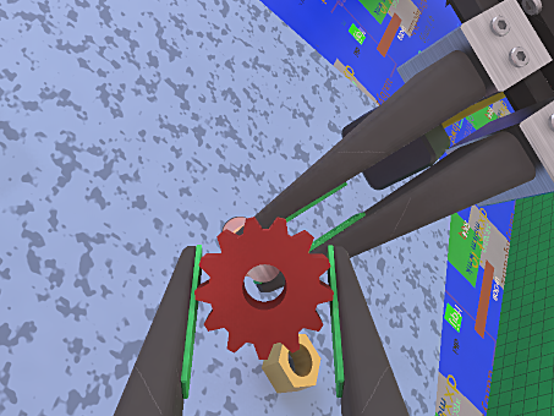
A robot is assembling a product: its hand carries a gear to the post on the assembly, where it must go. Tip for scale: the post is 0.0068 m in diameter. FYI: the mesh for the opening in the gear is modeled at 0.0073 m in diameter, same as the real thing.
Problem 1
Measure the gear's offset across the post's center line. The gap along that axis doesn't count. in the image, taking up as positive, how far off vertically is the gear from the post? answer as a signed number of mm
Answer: -2 mm

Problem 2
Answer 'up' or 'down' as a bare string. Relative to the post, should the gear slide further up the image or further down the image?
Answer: up

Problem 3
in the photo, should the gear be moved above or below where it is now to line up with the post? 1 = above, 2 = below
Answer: 1

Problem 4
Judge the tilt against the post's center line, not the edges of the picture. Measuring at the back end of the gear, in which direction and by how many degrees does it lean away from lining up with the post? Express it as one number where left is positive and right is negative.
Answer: +4°

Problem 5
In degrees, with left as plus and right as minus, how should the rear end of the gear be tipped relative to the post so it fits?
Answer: -4°

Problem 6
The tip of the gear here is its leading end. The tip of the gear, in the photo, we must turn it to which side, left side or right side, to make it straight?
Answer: left
